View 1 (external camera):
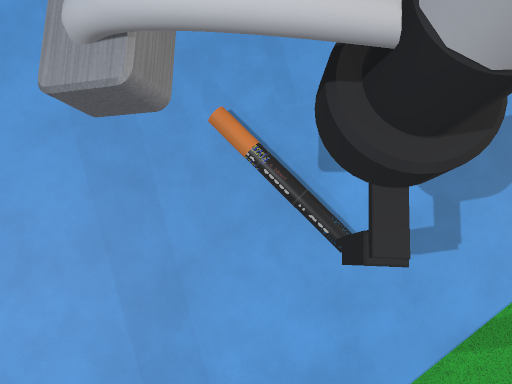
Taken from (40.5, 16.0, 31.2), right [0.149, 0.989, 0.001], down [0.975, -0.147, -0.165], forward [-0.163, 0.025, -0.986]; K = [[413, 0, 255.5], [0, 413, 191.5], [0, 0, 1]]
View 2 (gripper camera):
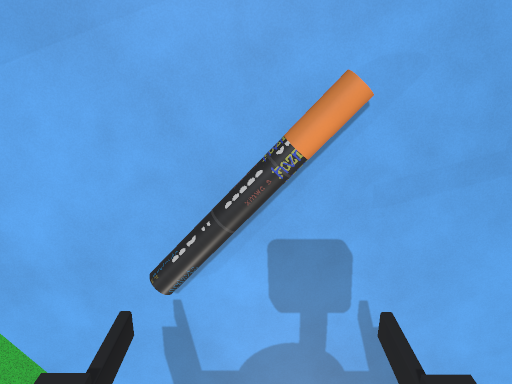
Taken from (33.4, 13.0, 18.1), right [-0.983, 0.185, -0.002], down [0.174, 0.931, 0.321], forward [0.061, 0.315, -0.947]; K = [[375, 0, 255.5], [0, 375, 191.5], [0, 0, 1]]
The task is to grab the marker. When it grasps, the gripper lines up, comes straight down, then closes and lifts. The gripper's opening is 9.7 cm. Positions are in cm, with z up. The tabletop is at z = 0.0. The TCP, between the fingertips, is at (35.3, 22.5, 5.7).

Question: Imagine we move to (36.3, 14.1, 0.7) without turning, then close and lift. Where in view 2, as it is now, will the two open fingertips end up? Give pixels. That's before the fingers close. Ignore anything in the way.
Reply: (90, 102) and (305, 102)

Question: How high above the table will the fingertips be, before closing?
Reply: 0.7 cm

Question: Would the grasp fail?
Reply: Yes

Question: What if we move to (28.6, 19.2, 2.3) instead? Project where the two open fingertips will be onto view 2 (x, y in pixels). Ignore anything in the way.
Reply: (280, 187) and (500, 188)

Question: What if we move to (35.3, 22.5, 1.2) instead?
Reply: (159, 266) and (350, 266)

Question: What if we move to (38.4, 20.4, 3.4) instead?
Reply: (66, 260) and (286, 261)

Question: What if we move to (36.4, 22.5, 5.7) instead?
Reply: (105, 328) and (350, 328)

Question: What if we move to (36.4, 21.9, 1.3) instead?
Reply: (134, 258) and (326, 259)

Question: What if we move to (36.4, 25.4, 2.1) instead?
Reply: (150, 327) and (340, 328)

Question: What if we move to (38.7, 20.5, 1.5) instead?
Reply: (80, 244) and (277, 244)
